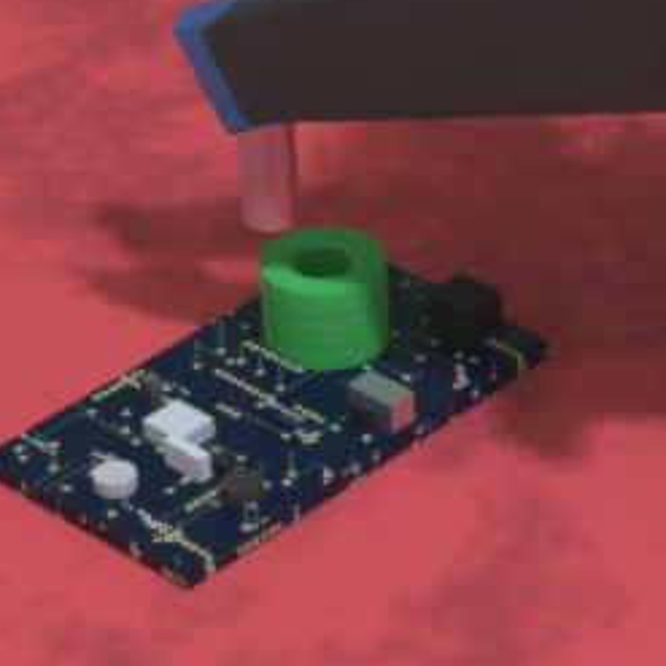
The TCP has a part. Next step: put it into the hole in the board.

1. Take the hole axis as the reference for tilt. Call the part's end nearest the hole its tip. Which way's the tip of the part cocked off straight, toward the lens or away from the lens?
Toward
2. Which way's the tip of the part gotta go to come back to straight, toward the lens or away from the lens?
Away
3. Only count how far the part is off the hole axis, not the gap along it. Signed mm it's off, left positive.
8.0 mm
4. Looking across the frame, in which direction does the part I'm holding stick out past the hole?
To the left.
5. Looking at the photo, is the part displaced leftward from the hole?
Yes
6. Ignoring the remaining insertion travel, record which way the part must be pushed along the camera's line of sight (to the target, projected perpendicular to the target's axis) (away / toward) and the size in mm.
Away, 1.7 mm
